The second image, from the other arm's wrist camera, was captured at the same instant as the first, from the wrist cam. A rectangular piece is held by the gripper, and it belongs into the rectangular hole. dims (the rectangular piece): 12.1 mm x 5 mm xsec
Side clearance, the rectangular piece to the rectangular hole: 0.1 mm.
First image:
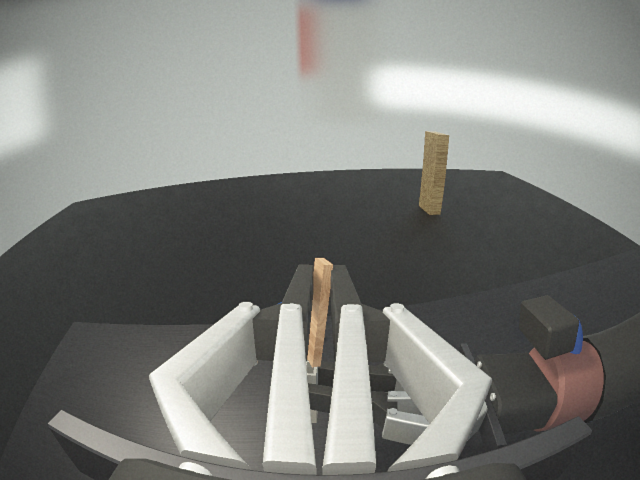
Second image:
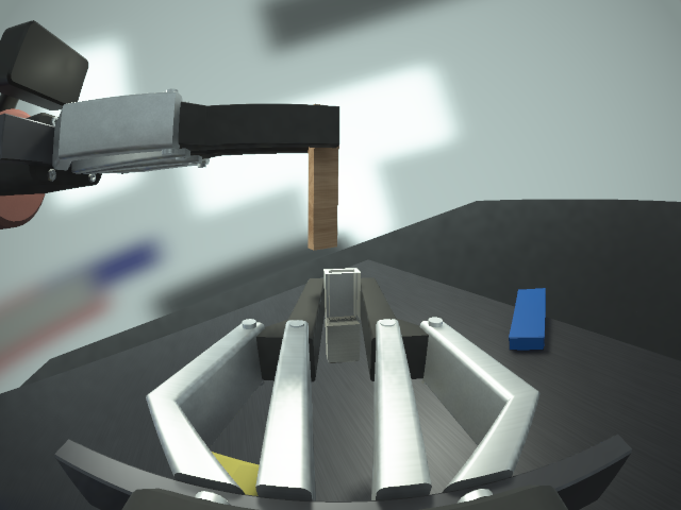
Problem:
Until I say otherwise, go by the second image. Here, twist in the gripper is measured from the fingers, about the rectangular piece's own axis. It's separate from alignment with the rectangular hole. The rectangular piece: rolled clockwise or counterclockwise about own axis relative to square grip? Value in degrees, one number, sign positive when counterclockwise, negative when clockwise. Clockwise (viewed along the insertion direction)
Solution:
22
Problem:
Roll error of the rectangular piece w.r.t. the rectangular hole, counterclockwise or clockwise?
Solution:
counterclockwise
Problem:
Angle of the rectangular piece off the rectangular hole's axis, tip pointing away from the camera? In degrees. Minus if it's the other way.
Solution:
6
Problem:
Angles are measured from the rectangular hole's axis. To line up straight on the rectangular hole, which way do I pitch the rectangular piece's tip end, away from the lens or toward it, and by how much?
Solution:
Toward the lens, 6°
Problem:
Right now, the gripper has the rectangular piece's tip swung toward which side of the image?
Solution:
Left
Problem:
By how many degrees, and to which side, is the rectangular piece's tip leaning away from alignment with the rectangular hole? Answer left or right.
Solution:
2 degrees, left
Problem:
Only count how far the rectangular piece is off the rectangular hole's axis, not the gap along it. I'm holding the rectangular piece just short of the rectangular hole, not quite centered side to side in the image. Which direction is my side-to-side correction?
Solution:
Rightward.
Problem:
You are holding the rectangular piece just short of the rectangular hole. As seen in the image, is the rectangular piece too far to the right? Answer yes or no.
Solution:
No
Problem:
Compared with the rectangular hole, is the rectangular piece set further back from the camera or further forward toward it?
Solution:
Further forward
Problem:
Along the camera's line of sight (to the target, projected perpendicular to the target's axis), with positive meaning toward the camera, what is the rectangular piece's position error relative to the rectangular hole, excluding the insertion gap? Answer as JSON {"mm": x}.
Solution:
{"mm": 3.8}
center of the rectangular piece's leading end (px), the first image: (312, 360)
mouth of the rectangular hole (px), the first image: (310, 367)
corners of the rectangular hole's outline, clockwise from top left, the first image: (307, 361), (315, 362), (313, 373), (304, 373)
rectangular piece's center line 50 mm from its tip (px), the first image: (321, 282)
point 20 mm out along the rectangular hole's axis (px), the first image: (309, 341)
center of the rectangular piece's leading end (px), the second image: (322, 247)
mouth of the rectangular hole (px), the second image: (341, 270)
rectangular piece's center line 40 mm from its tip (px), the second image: (323, 155)
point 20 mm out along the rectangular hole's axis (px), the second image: (341, 227)
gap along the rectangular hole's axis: 11.9 mm
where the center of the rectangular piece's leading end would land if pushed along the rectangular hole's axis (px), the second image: (323, 273)
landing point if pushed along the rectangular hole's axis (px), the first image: (313, 376)
